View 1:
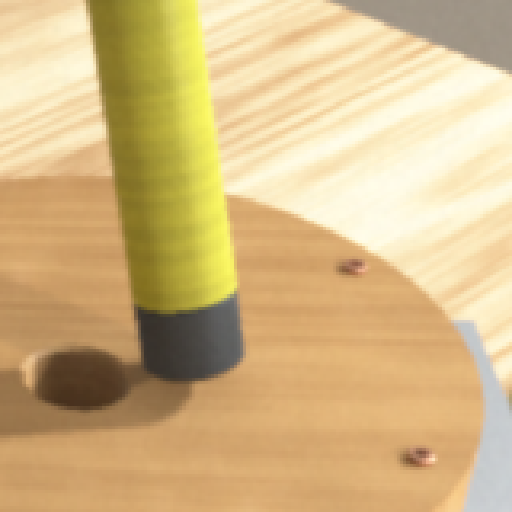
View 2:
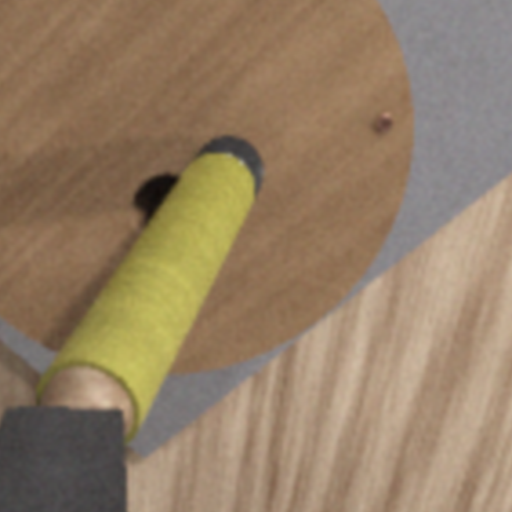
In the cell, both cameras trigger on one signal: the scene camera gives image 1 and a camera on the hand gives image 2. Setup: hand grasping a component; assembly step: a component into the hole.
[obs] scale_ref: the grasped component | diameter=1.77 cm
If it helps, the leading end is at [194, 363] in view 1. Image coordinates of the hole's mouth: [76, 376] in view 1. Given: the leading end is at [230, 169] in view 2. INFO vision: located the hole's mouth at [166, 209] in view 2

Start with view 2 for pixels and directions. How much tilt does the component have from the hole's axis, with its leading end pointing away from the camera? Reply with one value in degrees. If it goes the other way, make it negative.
5
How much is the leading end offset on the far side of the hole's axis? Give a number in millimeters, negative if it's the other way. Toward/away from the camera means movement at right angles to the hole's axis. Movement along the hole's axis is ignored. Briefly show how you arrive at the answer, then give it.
View 2: leading end at [230, 169], hole at [166, 209]
View 1: leading end at [194, 363], hole at [76, 376]
Let g be the gap along the axis, d the offset away from view 2's camera, and s the offset to the right in view 2
s ≈ 17.8 mm
In view 2 it looks -7.6 mm out along the axis: 0.4 g + 0.91 d - 0.08 s = -7.6
In view 1 it looks 4.5 mm out along the axis: 0.81 g - 0.54 d - 0.23 s = 4.5
Solving: g = 4.7 mm, d = -8.9 mm
=> -8.9
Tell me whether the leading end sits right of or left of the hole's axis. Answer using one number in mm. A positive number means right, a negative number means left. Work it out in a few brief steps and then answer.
Leading end at [230, 169], hole at [166, 209]
Gap along the axis ≈ 4.7 mm
Pushed straight in, it lands at [228, 162]
Its miss has a component of 69.4 px right
Scale that way ≈ 3.9 px/mm
Offset = 69.4 / 3.9 = 17.8 mm
=> 17.8
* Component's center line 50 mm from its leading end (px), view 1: [154, 88]
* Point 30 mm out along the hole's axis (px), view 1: [91, 232]
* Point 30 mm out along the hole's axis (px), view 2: [173, 261]
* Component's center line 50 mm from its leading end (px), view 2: [180, 251]
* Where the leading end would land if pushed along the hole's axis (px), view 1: [191, 384]
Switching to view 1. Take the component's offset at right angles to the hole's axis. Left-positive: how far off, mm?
-19.8 mm
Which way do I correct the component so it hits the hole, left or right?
left
